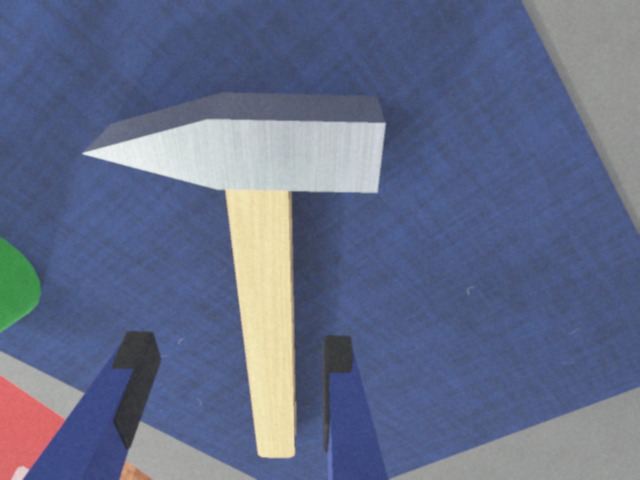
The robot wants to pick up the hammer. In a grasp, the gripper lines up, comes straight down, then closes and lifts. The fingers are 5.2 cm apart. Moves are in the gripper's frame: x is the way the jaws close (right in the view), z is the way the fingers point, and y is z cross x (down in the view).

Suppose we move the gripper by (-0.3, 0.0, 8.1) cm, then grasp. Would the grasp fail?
No

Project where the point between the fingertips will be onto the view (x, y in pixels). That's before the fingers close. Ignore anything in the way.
(259, 207)

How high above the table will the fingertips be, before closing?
1.6 cm
